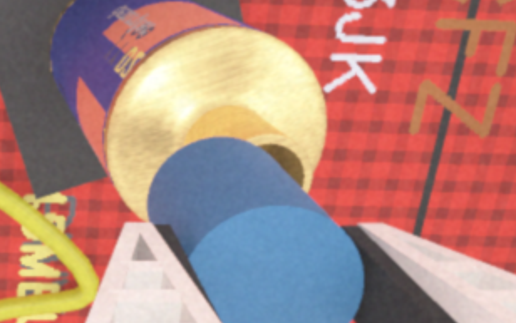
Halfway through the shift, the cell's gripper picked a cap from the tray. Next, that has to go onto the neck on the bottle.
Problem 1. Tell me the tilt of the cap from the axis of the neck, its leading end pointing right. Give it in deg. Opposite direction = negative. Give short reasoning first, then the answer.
Leading end at (215, 201)
20 mm back along its center line: (250, 256)
If it were straight, that would be at (265, 259)
The difference has a component of 16.0 px left
At about 7.74 px/mm, that's 16.0 / 7.74 = 2.1 mm
Its back end leans asin(2.1 / 20) = 6° that way, so its leading end points right
Final answer: 6

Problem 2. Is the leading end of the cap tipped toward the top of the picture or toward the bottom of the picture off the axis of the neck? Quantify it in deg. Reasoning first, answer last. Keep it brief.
Leading end at (215, 201)
20 mm back along its center line: (250, 256)
If it were straight, that would be at (265, 259)
The difference has a component of 3.2 px toward the top of the picture
At about 7.18 px/mm, that's 3.2 / 7.18 = 0.4 mm
Its back end leans asin(0.4 / 20) = 1° that way, so its leading end points toward the bottom of the picture
Final answer: down, 1°

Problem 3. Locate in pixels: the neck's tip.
(264, 182)

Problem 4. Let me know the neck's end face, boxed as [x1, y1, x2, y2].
[216, 135, 313, 227]

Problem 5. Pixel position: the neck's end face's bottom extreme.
(258, 227)

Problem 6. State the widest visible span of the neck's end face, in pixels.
102 px

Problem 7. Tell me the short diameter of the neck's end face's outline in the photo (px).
87 px

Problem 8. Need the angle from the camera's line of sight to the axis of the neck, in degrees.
30°

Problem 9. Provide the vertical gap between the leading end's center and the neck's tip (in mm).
6.6 mm

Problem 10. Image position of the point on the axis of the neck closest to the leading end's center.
(281, 196)

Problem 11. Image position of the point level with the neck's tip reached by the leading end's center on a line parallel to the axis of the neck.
(202, 186)

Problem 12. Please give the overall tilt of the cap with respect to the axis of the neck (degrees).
6°
